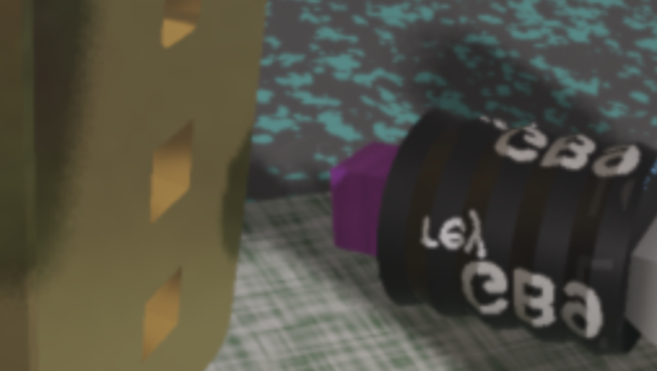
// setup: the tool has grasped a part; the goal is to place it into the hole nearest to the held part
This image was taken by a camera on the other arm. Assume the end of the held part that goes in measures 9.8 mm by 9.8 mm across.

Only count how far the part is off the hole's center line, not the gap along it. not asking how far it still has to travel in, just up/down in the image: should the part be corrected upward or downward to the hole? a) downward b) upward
a
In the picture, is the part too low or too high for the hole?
It's too high in the picture.
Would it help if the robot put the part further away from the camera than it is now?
No
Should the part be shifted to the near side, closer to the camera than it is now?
Yes
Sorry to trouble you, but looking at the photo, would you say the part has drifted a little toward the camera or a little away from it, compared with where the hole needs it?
away
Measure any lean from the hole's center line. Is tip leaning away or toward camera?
away
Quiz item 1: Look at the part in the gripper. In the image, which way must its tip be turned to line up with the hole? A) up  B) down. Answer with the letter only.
A
